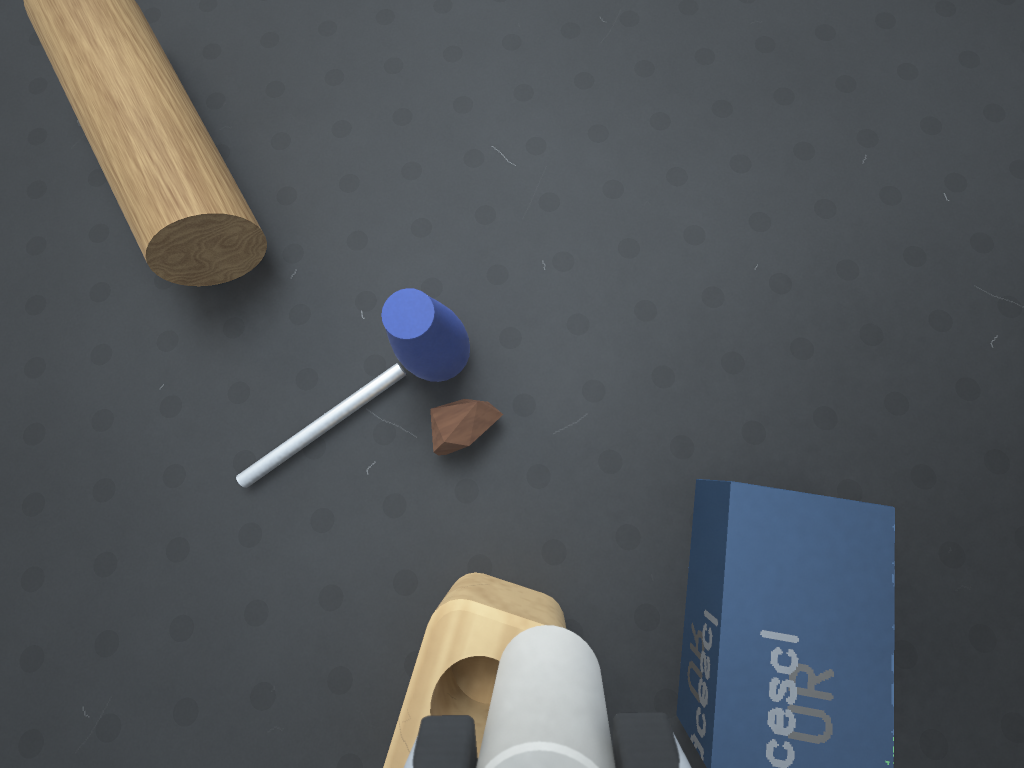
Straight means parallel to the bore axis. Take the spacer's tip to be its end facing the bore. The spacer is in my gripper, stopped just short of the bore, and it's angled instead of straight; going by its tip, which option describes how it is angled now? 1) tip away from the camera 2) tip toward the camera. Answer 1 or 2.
2
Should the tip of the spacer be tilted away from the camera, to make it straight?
Yes
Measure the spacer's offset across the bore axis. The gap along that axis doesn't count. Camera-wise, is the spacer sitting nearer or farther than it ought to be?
nearer
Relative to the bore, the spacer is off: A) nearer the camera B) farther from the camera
A
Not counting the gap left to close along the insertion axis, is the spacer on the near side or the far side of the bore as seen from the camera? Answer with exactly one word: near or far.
near
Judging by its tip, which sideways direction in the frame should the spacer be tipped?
Left
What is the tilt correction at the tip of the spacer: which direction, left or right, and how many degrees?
Left, 2°
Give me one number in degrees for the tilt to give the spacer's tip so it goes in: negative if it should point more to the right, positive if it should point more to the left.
+2°
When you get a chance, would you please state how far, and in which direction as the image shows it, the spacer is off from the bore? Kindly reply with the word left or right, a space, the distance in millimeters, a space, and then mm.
right 13.7 mm
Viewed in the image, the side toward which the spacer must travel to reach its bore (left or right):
Left
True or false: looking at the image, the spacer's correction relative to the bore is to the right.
False
